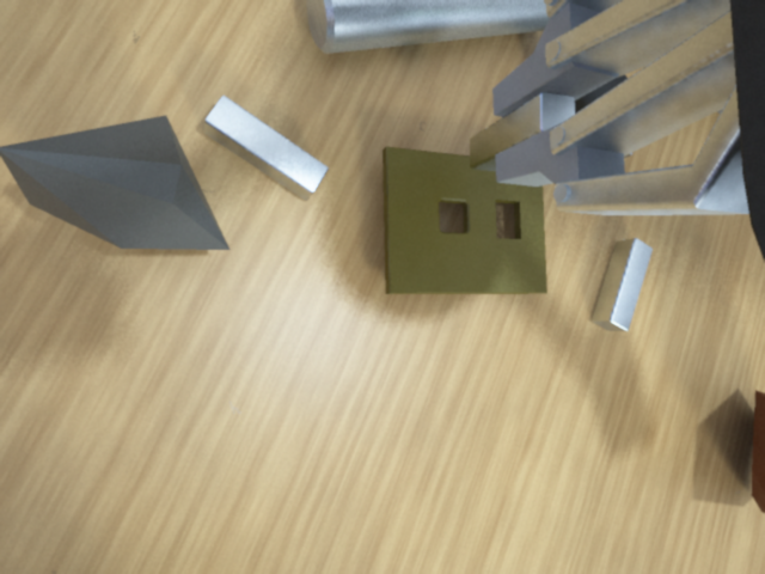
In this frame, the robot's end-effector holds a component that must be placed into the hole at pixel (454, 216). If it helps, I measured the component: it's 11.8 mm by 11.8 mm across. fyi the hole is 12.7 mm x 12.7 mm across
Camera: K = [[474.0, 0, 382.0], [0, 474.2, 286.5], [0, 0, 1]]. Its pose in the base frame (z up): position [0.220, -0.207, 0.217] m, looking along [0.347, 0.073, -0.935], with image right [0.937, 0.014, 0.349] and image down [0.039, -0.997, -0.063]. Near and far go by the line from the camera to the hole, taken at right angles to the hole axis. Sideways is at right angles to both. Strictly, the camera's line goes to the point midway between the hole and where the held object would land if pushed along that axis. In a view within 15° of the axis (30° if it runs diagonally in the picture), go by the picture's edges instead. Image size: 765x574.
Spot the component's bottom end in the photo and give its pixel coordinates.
(483, 154)
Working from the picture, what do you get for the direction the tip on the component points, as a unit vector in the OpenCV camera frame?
[-0.31, 0.01, 0.95]
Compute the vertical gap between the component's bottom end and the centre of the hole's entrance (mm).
14.3
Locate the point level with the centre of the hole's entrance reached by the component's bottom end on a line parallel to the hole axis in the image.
(463, 166)
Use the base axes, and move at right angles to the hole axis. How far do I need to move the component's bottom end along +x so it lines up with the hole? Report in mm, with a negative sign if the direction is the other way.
-4.1
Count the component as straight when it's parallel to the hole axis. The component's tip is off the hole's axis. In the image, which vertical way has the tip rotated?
Up
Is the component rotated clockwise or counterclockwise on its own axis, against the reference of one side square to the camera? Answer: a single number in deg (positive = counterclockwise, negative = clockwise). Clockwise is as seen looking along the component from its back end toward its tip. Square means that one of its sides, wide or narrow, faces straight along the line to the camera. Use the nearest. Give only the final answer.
-29
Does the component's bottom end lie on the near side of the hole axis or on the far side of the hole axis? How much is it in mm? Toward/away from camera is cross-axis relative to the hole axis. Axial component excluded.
13.6 mm to the far side
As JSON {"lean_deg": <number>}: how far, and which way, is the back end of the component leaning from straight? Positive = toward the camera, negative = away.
{"lean_deg": 3}
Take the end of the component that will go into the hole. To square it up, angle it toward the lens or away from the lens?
Toward the lens
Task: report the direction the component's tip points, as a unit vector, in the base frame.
[0.04, 0.05, -1.00]
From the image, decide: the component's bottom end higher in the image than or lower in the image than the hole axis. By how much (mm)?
15.7 mm higher
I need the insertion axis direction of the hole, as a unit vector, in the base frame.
[0.00, 0.00, -1.00]
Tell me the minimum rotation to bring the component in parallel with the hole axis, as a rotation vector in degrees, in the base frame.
[-3, 2, 0]
